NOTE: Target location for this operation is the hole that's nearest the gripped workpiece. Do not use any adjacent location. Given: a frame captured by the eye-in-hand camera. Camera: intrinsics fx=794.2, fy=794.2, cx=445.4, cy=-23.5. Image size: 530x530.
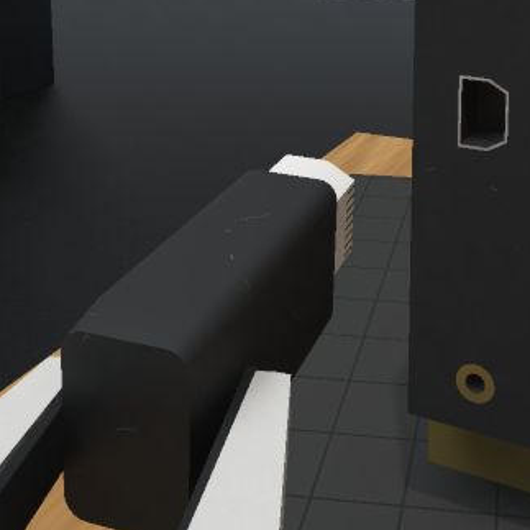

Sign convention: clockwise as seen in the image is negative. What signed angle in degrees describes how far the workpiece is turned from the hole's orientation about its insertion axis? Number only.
-3
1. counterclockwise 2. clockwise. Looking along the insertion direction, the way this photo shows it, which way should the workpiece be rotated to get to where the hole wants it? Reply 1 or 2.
1
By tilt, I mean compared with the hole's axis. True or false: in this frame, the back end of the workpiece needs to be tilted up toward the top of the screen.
True
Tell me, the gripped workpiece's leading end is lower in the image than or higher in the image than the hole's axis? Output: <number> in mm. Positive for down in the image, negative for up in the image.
-7.0
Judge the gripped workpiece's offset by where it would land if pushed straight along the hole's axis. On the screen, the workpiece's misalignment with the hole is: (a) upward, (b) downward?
(a) upward
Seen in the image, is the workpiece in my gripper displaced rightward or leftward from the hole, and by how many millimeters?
Leftward, 0.8 mm
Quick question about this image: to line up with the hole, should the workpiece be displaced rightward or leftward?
It should be displaced rightward.
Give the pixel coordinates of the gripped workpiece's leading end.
(319, 209)
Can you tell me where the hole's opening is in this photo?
(483, 114)
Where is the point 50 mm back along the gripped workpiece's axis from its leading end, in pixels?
(150, 408)
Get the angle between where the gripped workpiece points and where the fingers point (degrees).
11°
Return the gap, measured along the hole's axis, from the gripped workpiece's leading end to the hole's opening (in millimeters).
84.1 mm
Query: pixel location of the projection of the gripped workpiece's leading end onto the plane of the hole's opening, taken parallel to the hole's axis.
(480, 88)
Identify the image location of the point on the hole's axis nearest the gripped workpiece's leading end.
(324, 249)
